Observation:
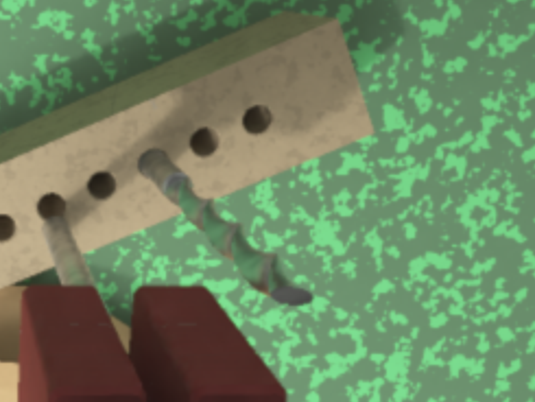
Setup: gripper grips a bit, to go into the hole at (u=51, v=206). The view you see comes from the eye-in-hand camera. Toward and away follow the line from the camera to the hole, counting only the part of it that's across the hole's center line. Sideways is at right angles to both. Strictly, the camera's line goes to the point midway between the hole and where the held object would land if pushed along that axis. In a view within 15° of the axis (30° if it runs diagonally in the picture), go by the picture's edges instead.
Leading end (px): [54, 227]
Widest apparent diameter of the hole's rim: 29 px
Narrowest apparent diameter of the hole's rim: 27 px
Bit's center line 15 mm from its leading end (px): [72, 269]
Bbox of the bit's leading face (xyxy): [41, 215, 68, 240]
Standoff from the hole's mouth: 0.2 mm
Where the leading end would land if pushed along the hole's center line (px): [54, 227]
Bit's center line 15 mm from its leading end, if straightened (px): [69, 263]
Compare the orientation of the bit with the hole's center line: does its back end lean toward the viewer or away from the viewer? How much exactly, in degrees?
Away, 3 degrees
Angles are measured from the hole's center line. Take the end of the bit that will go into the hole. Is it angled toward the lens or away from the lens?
Toward the lens
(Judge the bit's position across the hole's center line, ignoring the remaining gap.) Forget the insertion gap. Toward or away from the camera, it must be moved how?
Toward the camera
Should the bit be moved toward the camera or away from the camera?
toward the camera
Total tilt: 3 degrees
